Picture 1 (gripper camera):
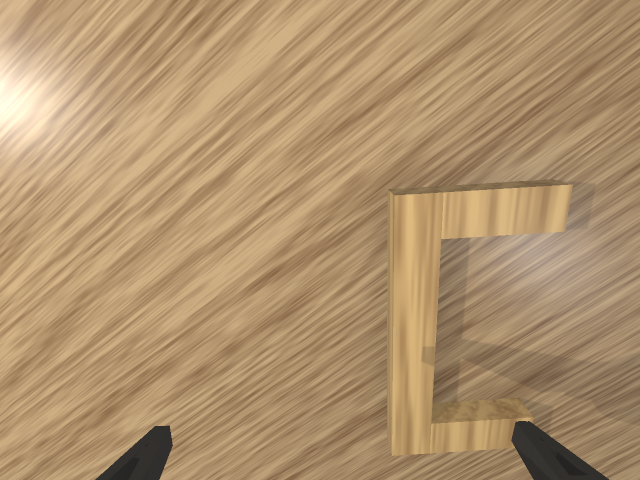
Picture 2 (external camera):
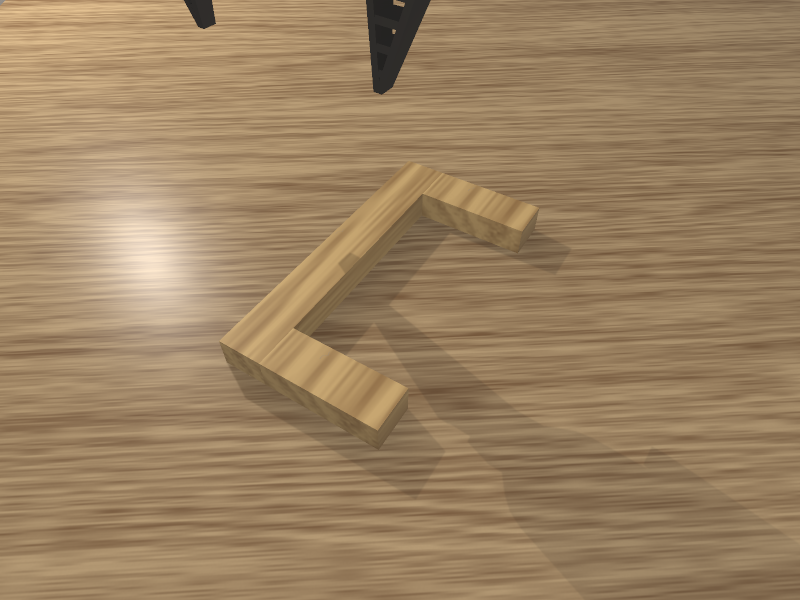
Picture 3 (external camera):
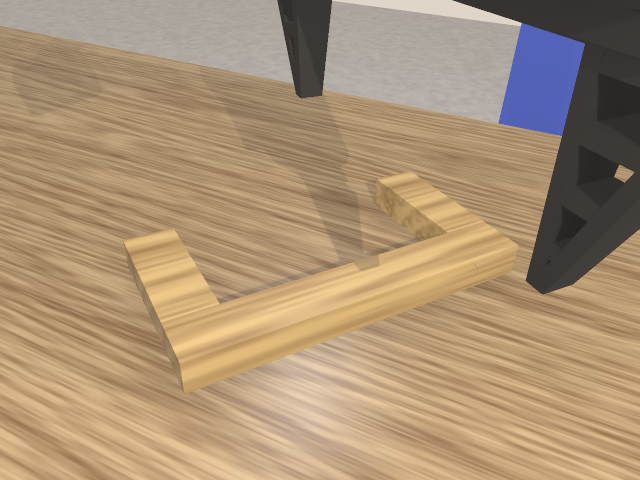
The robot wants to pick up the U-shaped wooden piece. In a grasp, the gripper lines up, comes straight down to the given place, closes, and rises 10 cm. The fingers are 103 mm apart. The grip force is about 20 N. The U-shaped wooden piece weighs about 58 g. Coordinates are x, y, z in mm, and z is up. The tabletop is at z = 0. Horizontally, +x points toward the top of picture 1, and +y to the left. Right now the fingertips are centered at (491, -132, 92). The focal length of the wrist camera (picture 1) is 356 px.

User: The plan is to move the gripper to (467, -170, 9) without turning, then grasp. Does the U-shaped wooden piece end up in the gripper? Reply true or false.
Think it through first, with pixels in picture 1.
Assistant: Open fingertips: (305, 338) and (492, 336)
Their height above the table: 9 mm
Way in: clear.
The fingers overlap it by 7 mm from their tips.
Width at the pads: 23 mm
Once gripped, the pads press on it head-on.
Weight: about 58 g
Center of mass: (442, 331), 19 mm horizontally from the middle of where it's gripped
The pads can hold that.
Answer: true
